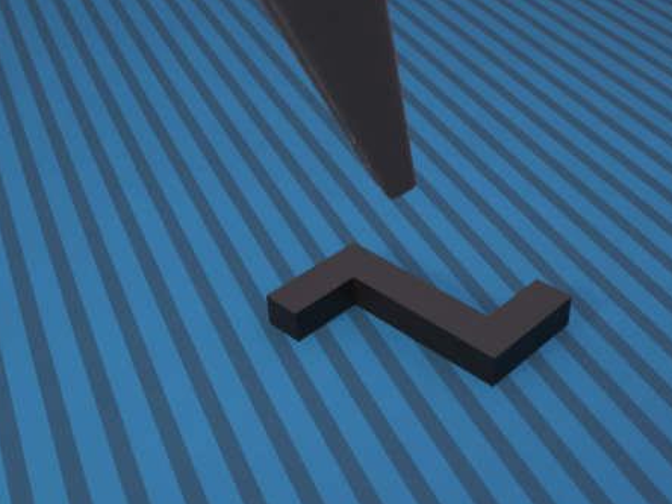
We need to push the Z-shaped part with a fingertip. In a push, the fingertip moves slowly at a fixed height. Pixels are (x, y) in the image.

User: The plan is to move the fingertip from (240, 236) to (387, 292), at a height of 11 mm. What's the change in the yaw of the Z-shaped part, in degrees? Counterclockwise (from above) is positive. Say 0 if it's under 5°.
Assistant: 0
